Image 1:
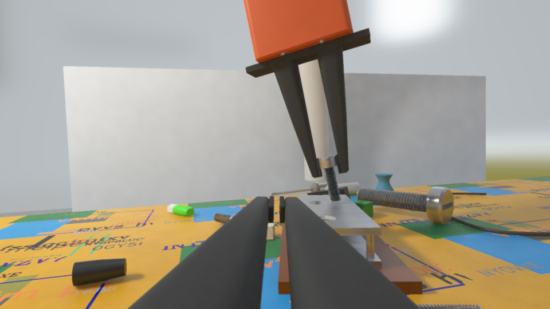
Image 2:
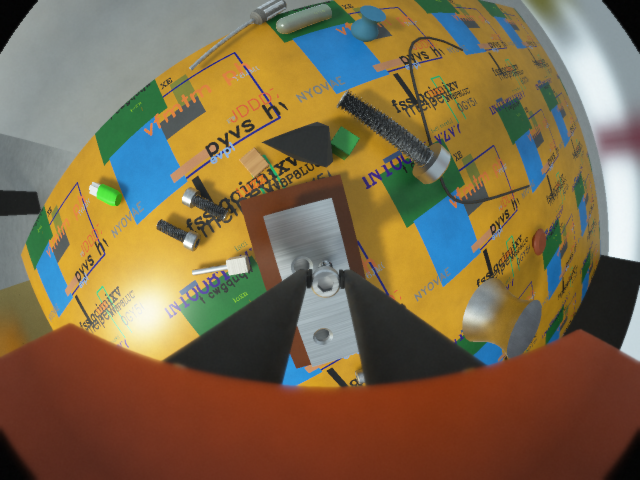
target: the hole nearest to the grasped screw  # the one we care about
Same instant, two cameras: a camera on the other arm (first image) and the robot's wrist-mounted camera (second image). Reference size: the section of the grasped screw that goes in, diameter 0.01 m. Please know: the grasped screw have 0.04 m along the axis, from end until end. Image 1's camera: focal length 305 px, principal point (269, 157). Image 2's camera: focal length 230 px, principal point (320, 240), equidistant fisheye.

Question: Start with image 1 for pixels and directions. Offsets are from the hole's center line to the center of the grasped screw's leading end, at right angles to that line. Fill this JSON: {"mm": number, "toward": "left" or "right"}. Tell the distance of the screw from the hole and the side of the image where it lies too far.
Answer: {"mm": 15.8, "toward": "right"}

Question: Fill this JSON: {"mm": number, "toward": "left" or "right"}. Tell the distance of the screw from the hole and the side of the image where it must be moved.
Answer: {"mm": 15.8, "toward": "left"}

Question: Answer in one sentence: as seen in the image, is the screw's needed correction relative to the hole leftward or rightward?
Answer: Its needed correction is leftward.

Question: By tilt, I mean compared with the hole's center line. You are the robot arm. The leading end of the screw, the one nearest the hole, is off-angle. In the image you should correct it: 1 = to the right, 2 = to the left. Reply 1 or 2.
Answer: 2

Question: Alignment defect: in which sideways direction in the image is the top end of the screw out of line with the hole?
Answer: Left

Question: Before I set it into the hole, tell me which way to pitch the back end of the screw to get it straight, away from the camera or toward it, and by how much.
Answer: Toward the camera by 1.5°

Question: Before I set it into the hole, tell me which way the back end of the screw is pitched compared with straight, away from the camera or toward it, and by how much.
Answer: Away from the camera by 1.5°

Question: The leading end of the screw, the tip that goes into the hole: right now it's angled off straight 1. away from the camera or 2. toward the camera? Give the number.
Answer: 2

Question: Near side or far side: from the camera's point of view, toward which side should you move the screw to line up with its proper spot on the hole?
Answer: Far side

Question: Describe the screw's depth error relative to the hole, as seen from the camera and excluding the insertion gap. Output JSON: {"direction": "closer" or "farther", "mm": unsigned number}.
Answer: {"direction": "closer", "mm": 2.4}
